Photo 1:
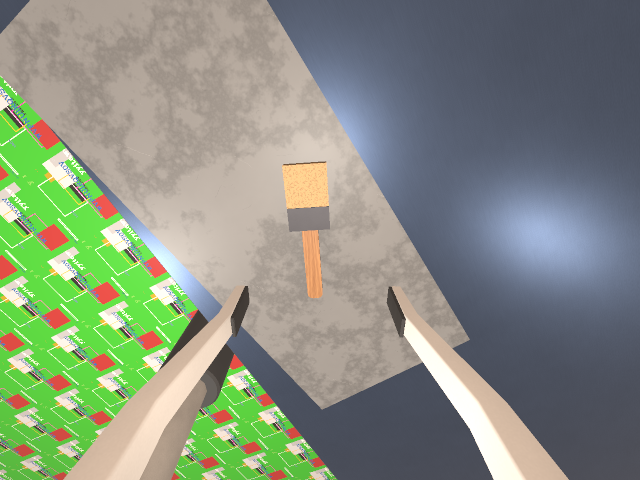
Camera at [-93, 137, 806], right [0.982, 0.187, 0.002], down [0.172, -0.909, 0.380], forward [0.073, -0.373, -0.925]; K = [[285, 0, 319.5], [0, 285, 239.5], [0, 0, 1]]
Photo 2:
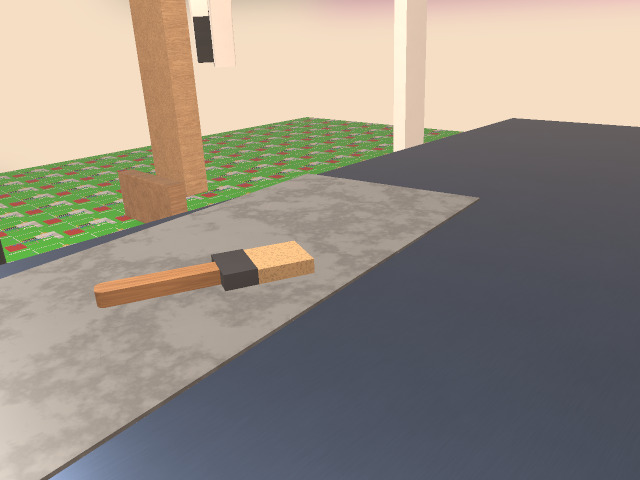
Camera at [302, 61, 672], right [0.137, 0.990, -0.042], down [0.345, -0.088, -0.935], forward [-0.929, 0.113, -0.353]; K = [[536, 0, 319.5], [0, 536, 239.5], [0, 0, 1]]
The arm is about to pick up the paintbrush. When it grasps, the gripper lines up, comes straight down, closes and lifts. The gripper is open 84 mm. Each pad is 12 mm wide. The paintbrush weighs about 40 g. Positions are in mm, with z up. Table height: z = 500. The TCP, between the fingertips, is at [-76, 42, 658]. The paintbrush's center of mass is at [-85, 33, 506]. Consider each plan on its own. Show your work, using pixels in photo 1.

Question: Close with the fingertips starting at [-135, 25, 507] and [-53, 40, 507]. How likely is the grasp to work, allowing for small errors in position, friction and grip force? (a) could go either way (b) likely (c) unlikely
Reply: Open fingertips: [263, 222] and [338, 223]
Their height above the table: 7 mm
Way in: clear.
The fingers overlap it by 6 mm from their tips.
Width at the pads: 44 mm
Once gripped, the pads press on it head-on.
Weight: about 40 g
Center of mass: [309, 223], 2 mm horizontally from the middle of where it's gripped
The pads can hold that.
Answer: b

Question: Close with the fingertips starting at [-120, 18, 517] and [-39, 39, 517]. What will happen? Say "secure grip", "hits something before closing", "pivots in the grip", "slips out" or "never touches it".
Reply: Open fingertips: [274, 234] and [352, 229]
Their height above the table: 17 mm
Way in: clear.
Between the pads: nothing. They close 4 mm short of it.
Answer: never touches it

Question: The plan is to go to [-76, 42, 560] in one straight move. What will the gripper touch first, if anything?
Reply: Path of the gripper's tip: [318, 294] to [318, 235]
Height above the table: 158 mm to 60 mm
Nothing is in the way.
Answer: Nothing

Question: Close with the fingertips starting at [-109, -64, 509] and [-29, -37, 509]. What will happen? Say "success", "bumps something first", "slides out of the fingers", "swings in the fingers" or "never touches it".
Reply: Open fingertips: [276, 294] and [344, 286]
Their height above the table: 9 mm
Way in: clear.
The fingers overlap it by 3 mm from their tips.
Width at the pads: 18 mm
Once gripped, the pads press on it head-on.
Weight: about 40 g
Center of mass: [309, 223], 84 mm horizontally from the middle of where it's gripped
The pads can hold that.
Answer: success

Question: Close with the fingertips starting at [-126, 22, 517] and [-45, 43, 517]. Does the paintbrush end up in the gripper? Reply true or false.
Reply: Open fingertips: [269, 230] and [347, 224]
Their height above the table: 17 mm
Way in: clear.
Between the pads: nothing. They close 4 mm short of it.
Answer: false
